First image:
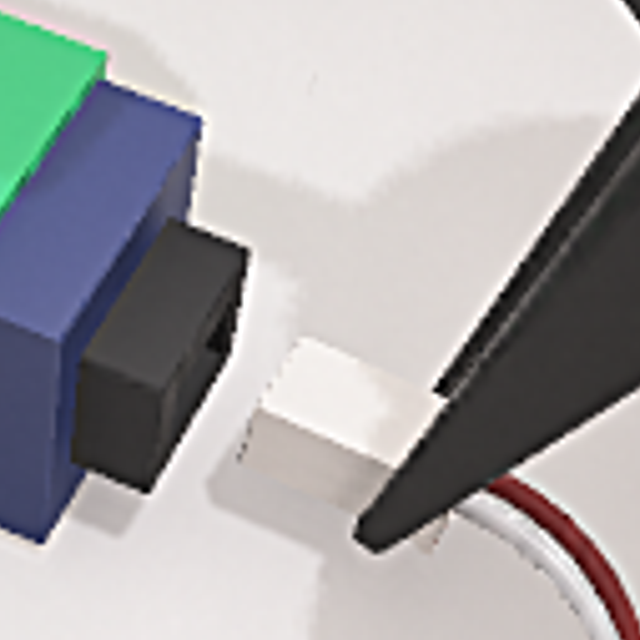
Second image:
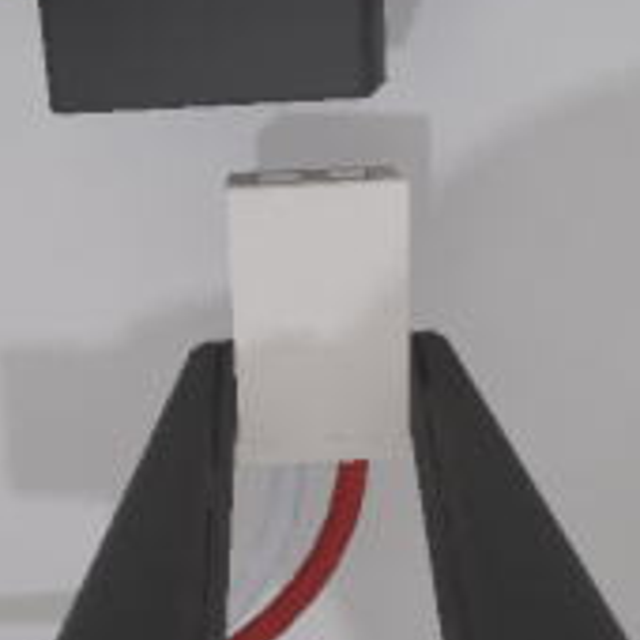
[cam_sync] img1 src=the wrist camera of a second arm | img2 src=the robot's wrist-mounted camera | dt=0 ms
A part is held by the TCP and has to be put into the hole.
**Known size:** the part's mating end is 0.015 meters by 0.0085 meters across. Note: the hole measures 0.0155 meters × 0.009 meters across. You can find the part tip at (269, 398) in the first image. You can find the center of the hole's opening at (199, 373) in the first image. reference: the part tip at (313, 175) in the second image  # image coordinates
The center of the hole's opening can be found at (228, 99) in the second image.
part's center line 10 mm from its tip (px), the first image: (348, 433)
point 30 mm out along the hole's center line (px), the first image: (448, 474)
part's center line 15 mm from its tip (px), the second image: (318, 342)
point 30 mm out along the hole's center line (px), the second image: (252, 450)
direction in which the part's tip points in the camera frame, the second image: [-0.04, -0.96, -0.29]
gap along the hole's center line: 7.2 mm
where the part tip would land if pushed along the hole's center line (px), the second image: (309, 90)
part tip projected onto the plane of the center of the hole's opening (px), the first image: (213, 375)

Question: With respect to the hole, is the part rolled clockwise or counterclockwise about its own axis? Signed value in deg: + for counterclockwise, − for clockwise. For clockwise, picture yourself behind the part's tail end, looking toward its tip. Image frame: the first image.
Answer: -11

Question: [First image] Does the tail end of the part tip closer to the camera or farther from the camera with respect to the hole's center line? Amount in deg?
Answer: 0°

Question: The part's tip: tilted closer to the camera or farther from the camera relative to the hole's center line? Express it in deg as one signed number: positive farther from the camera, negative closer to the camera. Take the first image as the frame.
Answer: 0

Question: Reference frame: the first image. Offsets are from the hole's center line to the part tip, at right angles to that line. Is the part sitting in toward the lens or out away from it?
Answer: out
